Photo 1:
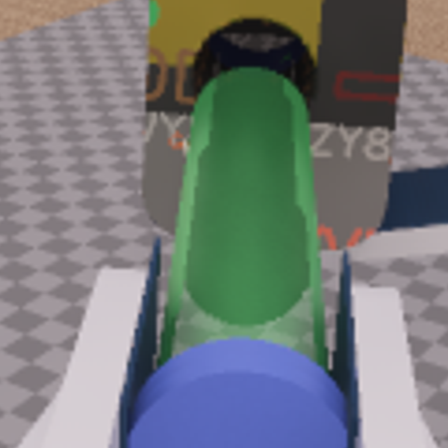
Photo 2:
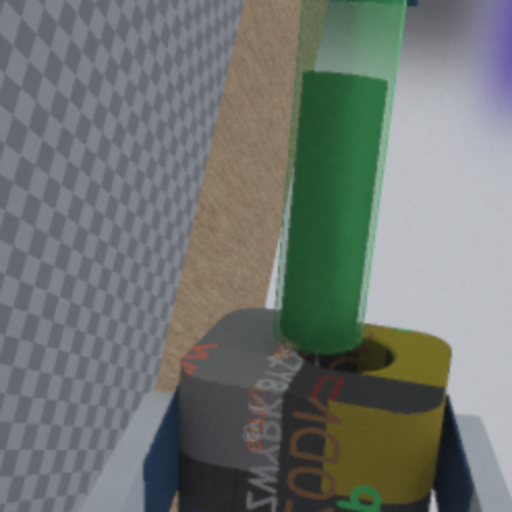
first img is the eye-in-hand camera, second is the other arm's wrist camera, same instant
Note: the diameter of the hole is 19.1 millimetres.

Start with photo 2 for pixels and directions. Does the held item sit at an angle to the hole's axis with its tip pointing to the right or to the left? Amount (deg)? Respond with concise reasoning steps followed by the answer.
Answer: Tip at (316, 338)
50 mm back along its center line: (345, 78)
If it were straight, that would be at (337, 77)
The difference has a component of 7.6 px to the right
At about 5.67 px/mm, that's 7.6 / 5.67 = 1.3 mm
Its back end leans asin(1.3 / 50) = 1° that way, so its tip points to the left
=> left, 1°
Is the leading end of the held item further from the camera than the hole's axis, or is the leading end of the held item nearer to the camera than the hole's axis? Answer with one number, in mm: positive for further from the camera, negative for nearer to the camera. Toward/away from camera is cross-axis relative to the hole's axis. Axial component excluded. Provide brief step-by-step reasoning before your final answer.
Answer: Photo 2: tip at (316, 338), hole at (346, 350)
Photo 1: tip at (250, 119), hole at (253, 79)
Let g be the gap along the axis, d the offset away from photo 2's camera, and s the offset to the right in photo 2
s ≈ -5.9 mm
In photo 2 it looks 1.9 mm out along the axis: 0.92 g + 0.4 d + 0.01 s = 1.9
In photo 1 it looks 0.0 mm across the axis (right is positive): -0.98 d - 0.18 s = 0.0
Solving: g = 1.7 mm, d = 1.1 mm
=> 1.1
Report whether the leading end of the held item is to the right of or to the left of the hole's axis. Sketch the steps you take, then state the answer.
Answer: Tip at (316, 338), hole at (346, 350)
Gap along the axis ≈ 1.6 mm
Pushed straight in, it lands at (316, 345)
Its miss has a component of 30.1 px to the left
Scale that way ≈ 5.07 px/mm
Offset = 30.1 / 5.07 = 5.9 mm
=> left
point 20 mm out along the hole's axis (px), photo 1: (249, 129)
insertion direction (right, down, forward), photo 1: [0.01, -0.34, 0.94]
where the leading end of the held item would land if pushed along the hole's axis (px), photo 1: (250, 116)
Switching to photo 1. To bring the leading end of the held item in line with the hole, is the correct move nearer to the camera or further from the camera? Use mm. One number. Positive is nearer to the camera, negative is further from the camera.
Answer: 6.1
